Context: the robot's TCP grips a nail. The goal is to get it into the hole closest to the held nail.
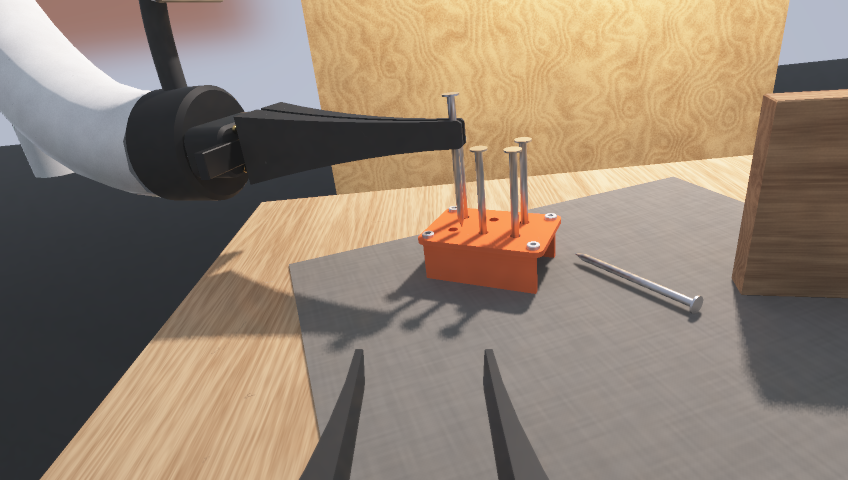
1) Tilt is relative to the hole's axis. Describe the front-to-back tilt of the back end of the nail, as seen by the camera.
Leaning away from the camera
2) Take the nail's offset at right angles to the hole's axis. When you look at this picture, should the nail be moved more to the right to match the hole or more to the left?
left
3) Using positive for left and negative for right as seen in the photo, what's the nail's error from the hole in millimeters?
-5 mm
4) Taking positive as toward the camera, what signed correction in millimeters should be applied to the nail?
-2 mm
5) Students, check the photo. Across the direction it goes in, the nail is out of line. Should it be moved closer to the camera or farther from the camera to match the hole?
Farther
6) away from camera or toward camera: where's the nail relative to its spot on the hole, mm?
toward camera, 2 mm
